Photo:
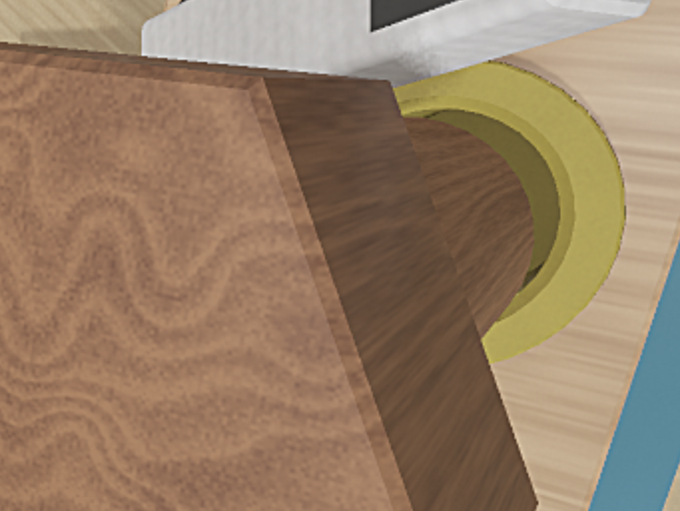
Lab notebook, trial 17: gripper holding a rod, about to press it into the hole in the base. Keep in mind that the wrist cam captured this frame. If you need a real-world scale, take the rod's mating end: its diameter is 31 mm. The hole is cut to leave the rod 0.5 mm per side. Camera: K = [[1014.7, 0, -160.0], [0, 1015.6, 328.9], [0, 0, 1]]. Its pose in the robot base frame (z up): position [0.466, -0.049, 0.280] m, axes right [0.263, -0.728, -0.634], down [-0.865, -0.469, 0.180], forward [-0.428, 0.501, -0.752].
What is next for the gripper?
It's lined up and straight, so slide it straight in.

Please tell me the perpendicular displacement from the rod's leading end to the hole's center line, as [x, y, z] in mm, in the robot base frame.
[-0.1, 0.3, 0.0]

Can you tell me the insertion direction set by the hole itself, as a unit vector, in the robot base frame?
[0.00, 0.00, -1.00]

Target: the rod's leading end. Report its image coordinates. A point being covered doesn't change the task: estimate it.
(392, 237)

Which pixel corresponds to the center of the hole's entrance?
(427, 218)

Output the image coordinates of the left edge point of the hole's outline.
(313, 210)

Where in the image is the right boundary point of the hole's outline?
(557, 227)

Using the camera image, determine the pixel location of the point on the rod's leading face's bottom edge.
(379, 338)

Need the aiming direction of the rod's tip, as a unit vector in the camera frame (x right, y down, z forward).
[0.63, -0.18, 0.76]

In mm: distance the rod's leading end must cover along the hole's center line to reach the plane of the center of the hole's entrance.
Unclear when looking along the axis: roughly 17 to 36 mm. A look from the side would help.

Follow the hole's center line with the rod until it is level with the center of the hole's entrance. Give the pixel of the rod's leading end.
(429, 218)

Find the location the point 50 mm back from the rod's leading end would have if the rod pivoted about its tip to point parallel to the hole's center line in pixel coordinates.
(270, 298)

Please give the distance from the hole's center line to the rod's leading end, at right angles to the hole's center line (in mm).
0.3 mm
